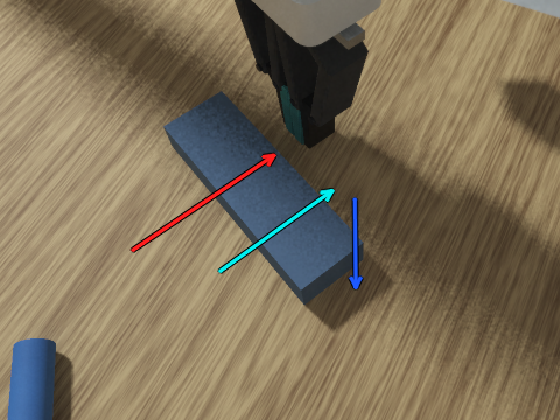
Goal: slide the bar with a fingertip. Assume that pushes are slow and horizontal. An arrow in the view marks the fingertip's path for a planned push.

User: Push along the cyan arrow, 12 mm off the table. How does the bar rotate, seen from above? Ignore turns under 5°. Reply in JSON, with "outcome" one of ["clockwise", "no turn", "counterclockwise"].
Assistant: {"outcome": "counterclockwise"}
